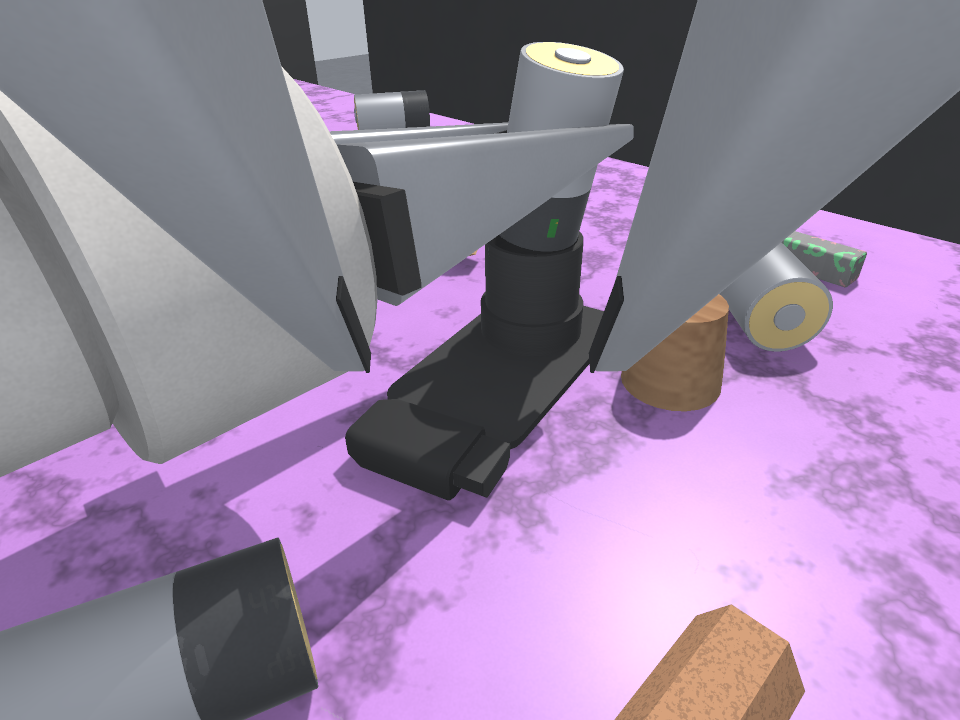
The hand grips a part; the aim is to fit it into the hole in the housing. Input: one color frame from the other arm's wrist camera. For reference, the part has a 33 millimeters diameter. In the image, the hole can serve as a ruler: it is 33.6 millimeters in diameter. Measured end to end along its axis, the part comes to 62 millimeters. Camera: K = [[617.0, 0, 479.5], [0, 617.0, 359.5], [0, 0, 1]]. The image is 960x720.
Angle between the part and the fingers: 91 degrees
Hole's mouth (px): (534, 236)
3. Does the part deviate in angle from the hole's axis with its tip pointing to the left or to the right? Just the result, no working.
Left
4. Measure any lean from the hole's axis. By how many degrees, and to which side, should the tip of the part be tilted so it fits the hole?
9° to the right
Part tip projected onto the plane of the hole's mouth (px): (534, 236)
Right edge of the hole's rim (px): (578, 237)
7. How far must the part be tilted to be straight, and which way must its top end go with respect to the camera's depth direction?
7 degrees, top end away from the camera
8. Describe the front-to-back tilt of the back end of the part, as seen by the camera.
Leaning toward the camera
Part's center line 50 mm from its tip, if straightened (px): (539, 86)
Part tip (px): (534, 228)
